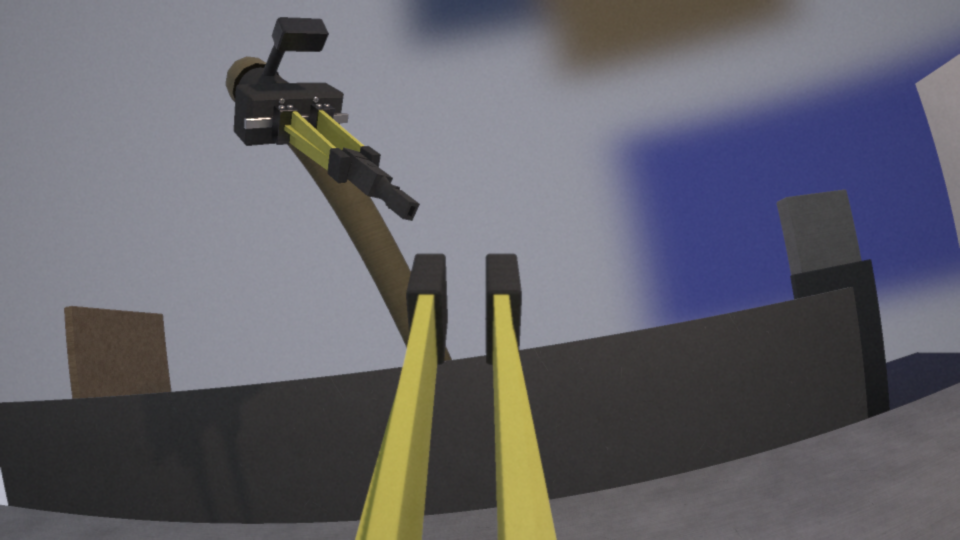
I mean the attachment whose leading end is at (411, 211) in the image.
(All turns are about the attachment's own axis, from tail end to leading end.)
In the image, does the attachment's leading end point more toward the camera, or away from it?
Toward
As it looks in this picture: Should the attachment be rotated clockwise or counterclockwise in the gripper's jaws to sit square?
Counterclockwise
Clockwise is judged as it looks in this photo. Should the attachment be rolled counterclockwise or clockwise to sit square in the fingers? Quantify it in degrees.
17 degrees counterclockwise
